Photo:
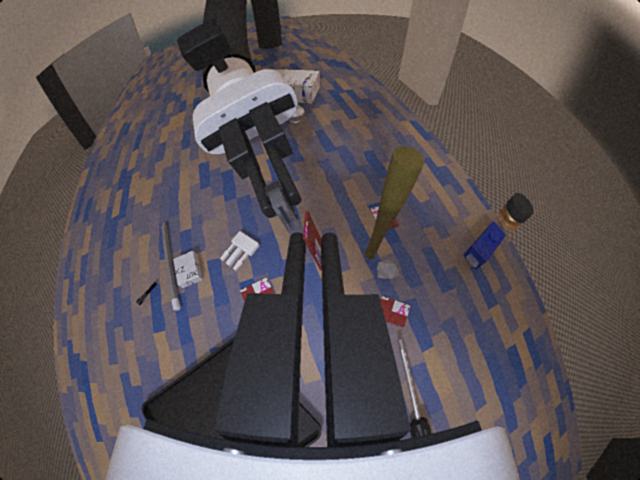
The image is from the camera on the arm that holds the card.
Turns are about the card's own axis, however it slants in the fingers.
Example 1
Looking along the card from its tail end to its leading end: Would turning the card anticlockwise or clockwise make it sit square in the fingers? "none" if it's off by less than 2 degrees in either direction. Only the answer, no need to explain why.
Clockwise
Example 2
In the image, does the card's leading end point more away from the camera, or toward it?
Away
